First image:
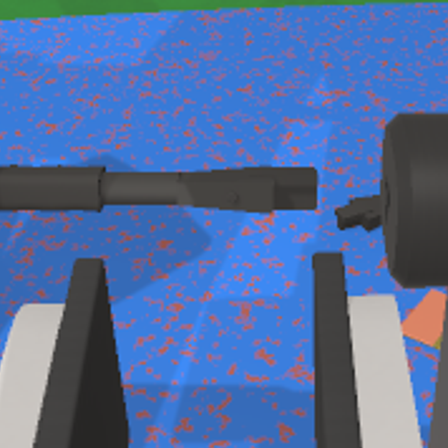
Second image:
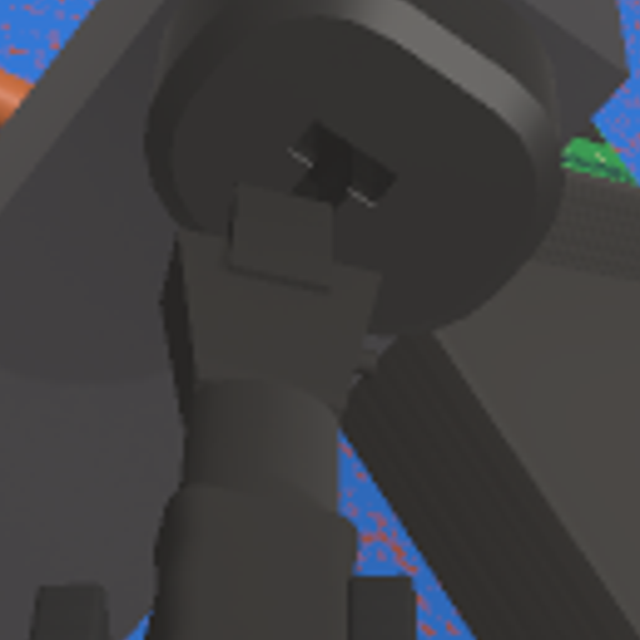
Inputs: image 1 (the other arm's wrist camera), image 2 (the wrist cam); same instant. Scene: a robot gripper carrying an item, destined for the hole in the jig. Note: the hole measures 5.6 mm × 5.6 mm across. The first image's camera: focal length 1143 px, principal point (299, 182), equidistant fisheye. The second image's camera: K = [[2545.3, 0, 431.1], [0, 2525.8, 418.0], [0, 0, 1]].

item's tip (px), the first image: (317, 189)
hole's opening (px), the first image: (387, 203)
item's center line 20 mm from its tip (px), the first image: (163, 188)
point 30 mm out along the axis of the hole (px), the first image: (153, 204)
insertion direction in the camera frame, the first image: [1.00, 0.00, 0.03]
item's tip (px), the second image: (273, 232)
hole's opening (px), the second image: (326, 185)
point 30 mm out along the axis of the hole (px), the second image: (306, 496)
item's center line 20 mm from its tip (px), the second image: (262, 444)
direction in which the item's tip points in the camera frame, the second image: [-0.03, -0.54, 0.84]
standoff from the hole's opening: 8.9 mm
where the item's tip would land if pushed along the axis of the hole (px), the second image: (281, 153)
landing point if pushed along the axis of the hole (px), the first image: (385, 189)

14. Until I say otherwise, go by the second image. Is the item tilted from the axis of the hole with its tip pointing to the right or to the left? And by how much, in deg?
1.2° left

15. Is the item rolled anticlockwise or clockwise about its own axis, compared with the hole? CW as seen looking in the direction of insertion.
anticlockwise

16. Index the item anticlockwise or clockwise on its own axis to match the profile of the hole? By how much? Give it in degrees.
22.4° clockwise

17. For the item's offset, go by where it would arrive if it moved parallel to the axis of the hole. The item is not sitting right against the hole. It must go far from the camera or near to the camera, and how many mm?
Far from the camera, by 1.7 mm.

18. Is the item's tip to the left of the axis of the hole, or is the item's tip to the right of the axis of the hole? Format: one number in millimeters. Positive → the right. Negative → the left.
-2.6

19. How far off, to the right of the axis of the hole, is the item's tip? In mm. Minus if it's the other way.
-2.6

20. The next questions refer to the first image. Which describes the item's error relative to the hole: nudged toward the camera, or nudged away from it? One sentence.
It's nudged away from the camera.

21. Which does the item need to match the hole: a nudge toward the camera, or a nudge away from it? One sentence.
It needs a nudge toward the camera.
